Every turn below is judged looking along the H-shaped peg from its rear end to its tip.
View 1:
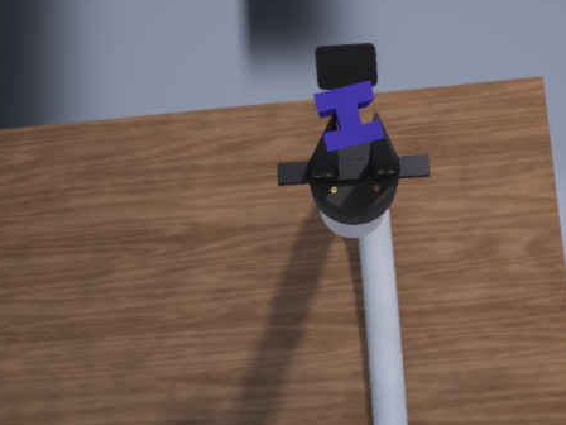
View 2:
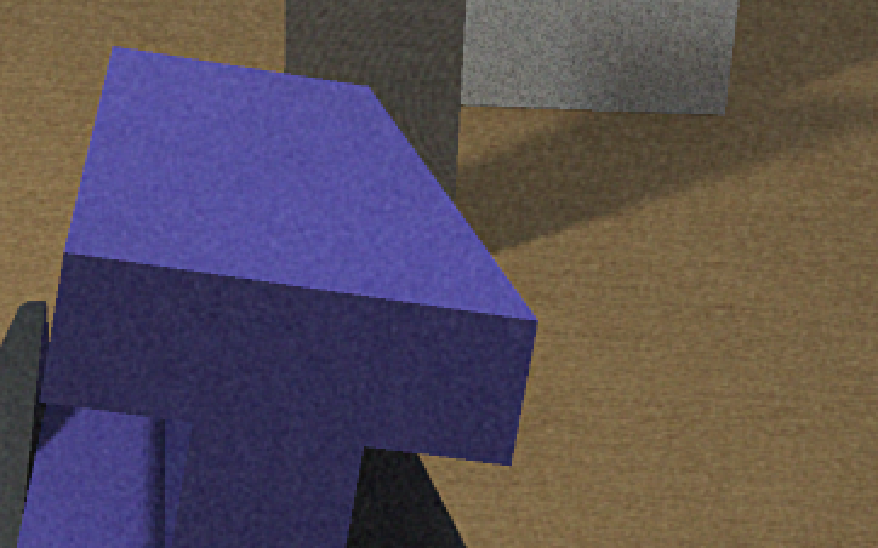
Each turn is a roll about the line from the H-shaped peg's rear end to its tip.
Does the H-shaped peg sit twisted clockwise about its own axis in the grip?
yes
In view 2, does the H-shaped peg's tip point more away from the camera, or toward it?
away
